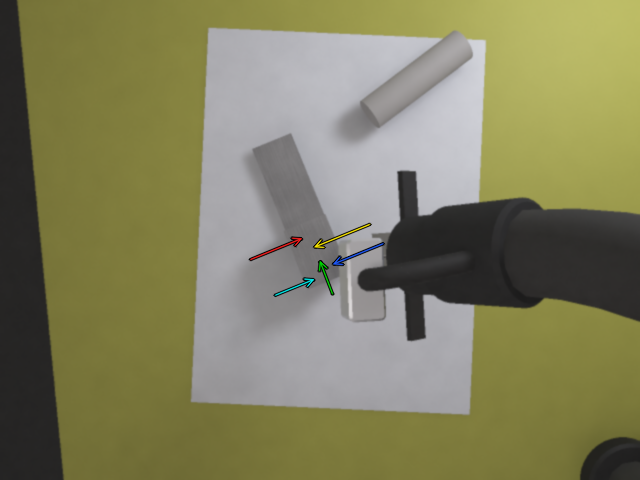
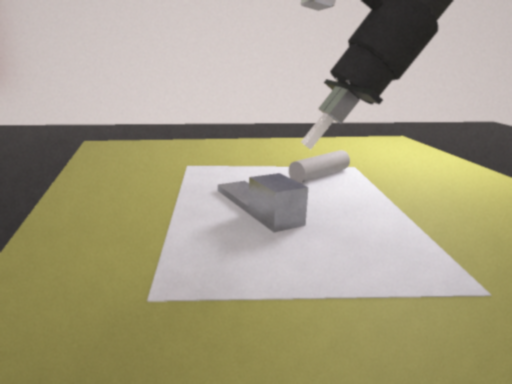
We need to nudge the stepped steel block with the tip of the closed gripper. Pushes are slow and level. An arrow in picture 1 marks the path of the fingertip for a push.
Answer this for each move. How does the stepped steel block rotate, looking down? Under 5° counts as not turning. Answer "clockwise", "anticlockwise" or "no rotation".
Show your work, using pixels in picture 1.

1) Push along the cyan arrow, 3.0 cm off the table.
Center of mass: [309, 234]
Path: [275, 295] to [313, 279]
Looking along the push, its line passes 4.3 cm right of the center of mass.
Pushing on the right turns it counterclockwise.
Answer: anticlockwise
